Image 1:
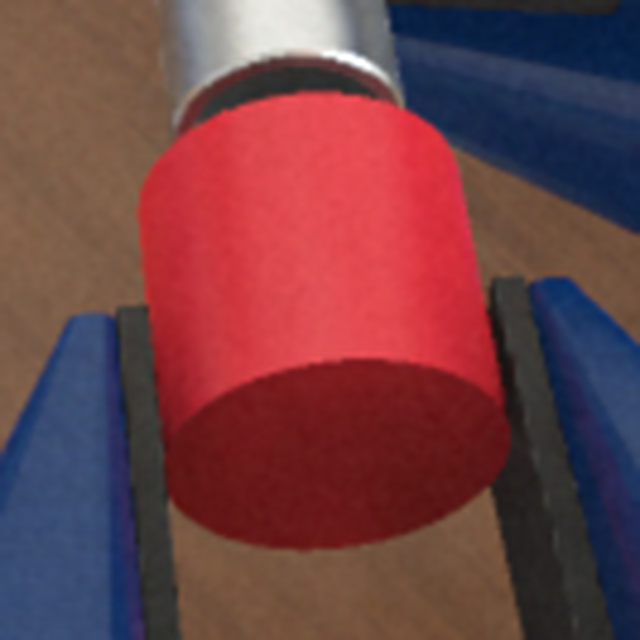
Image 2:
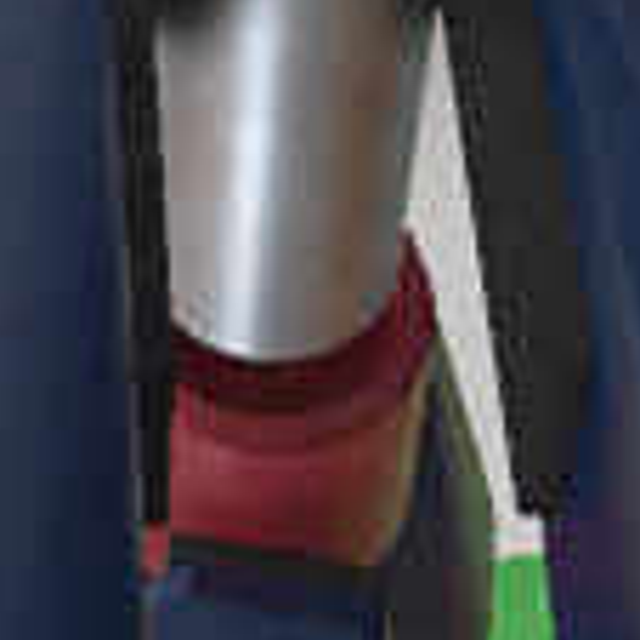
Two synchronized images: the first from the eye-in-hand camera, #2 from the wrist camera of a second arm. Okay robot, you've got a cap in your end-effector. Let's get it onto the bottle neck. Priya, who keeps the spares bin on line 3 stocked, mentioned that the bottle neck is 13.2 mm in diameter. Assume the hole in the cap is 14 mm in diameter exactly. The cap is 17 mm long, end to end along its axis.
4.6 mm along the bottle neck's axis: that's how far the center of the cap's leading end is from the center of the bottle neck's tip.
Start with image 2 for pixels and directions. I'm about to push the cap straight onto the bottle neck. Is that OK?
Yes. It's lined up and straight, so slide it straight on.
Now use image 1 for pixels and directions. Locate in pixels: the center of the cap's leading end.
[297, 197]
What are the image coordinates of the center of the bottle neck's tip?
[288, 133]
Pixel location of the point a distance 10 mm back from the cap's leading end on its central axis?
[318, 343]
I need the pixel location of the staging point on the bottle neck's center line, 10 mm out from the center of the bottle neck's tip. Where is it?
[308, 272]
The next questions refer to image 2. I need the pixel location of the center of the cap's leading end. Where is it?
[267, 299]
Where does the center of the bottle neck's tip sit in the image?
[269, 249]
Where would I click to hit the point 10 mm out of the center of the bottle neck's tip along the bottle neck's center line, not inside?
[260, 354]
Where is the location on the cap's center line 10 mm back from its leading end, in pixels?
[259, 399]
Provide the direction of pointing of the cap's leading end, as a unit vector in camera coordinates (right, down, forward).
[-0.02, -0.67, -0.74]
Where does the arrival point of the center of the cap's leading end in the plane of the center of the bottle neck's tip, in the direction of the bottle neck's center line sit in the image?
[272, 249]
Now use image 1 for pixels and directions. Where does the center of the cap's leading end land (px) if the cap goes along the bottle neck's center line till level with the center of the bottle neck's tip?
[288, 134]
